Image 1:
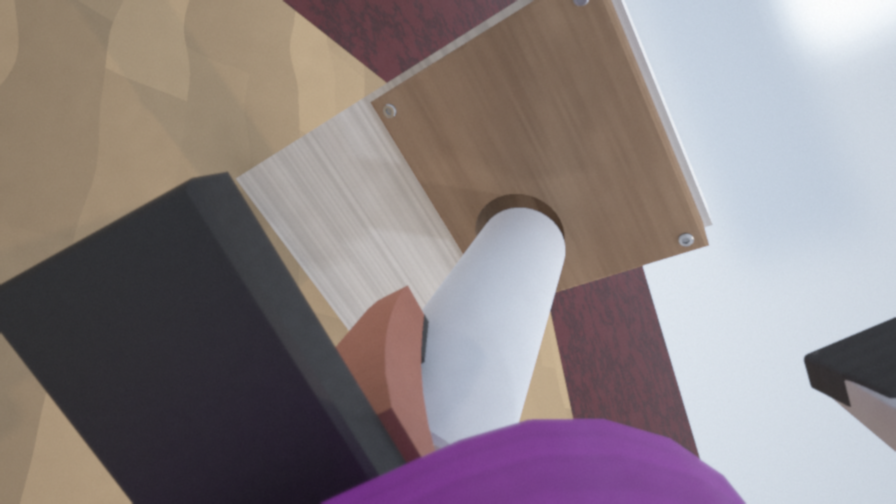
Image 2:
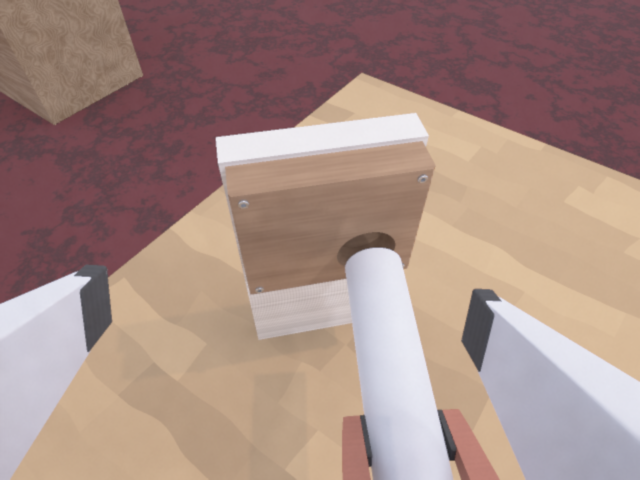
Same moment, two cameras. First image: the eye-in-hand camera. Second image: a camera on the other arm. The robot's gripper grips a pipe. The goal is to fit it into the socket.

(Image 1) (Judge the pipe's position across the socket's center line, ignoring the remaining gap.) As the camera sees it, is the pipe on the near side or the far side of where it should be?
the near side

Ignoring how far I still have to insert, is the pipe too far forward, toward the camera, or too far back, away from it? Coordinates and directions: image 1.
It's too far forward.

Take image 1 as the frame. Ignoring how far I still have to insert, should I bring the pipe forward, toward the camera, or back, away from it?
I should bring it back.

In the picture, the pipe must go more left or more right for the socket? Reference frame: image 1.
More left

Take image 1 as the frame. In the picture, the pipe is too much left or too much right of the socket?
Too much right

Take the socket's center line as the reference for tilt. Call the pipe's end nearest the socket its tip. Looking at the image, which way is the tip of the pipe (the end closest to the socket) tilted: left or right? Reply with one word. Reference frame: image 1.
right

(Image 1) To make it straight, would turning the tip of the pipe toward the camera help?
Yes

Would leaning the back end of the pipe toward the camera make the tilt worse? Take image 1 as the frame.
Yes

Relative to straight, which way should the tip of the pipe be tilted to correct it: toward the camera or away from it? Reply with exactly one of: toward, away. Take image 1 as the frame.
toward
